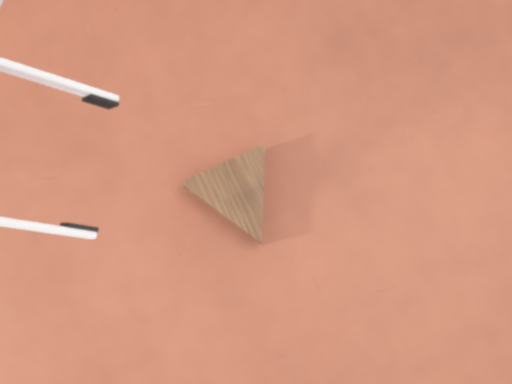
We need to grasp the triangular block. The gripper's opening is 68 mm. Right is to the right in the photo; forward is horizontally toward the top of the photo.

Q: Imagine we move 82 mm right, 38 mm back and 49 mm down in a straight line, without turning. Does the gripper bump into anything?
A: Yes
